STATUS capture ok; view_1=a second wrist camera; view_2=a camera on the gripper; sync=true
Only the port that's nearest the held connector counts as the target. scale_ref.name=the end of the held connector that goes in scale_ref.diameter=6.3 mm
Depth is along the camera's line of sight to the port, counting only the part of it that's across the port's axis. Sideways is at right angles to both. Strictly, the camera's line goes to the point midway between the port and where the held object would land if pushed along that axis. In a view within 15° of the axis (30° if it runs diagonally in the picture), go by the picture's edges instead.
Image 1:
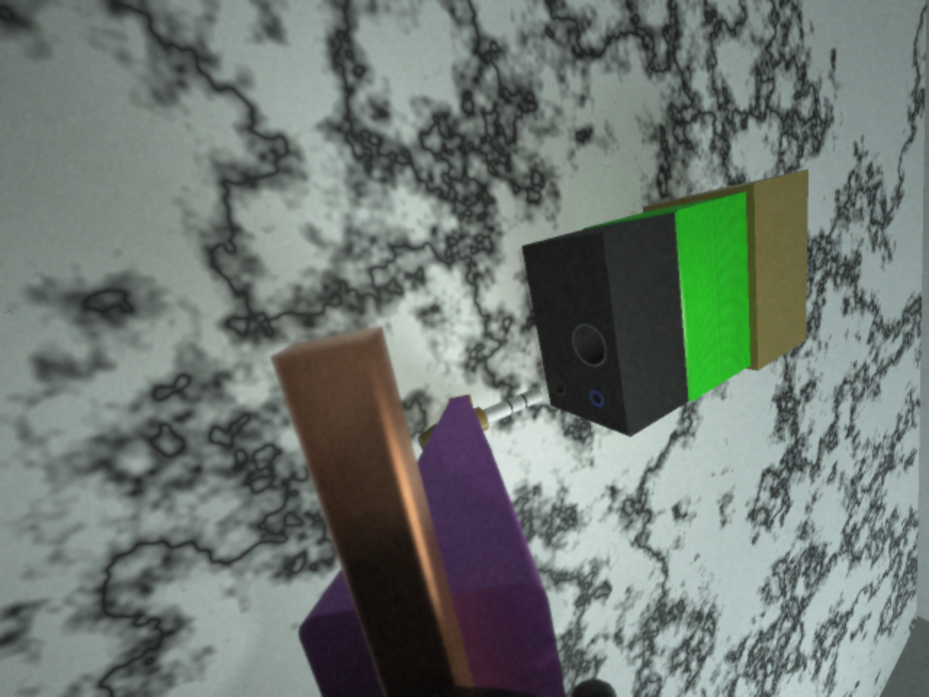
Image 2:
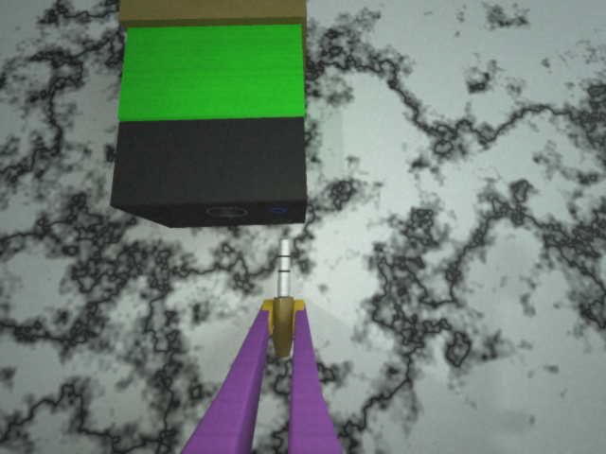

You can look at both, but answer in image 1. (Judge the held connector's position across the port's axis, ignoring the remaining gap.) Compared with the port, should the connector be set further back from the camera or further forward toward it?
Further forward

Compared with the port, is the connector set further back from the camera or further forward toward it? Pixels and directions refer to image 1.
Further back

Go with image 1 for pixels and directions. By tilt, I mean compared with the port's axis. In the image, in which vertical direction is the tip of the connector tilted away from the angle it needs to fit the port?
Down

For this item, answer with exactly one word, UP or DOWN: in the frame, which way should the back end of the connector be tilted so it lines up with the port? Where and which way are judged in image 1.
DOWN
